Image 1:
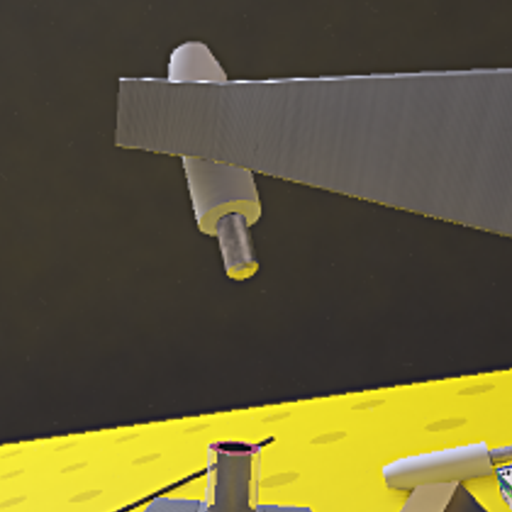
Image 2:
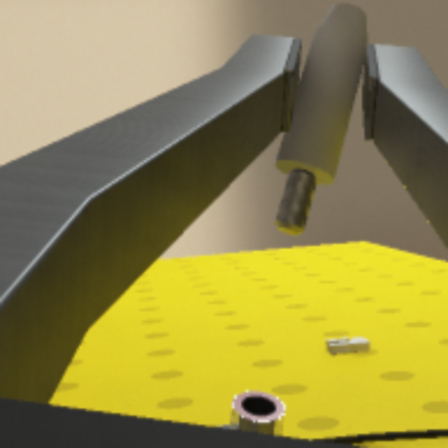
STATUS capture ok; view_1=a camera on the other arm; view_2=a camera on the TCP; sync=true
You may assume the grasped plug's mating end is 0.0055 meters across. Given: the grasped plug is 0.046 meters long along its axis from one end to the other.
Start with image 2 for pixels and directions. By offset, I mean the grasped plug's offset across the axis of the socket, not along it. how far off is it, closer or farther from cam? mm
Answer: farther, 1.6 mm

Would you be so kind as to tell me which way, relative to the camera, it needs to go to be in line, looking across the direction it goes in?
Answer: Toward the camera

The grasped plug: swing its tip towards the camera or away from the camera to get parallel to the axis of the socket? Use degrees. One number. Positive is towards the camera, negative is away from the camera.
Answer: -31.1

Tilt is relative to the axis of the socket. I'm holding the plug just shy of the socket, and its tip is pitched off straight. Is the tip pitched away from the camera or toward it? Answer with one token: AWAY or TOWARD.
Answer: TOWARD

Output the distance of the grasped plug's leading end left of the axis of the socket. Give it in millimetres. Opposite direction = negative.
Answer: -1.6

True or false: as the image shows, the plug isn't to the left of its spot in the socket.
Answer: True
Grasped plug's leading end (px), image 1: [243, 273]
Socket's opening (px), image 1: [234, 447]
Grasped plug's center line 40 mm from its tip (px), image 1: [196, 83]
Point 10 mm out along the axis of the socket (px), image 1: [237, 392]
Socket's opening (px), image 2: [258, 406]
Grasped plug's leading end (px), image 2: [287, 231]
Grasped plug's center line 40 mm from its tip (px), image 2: [341, 37]
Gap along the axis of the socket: 30.6 mm
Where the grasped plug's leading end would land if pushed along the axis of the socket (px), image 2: [268, 402]
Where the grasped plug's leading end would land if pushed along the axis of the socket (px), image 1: [234, 444]
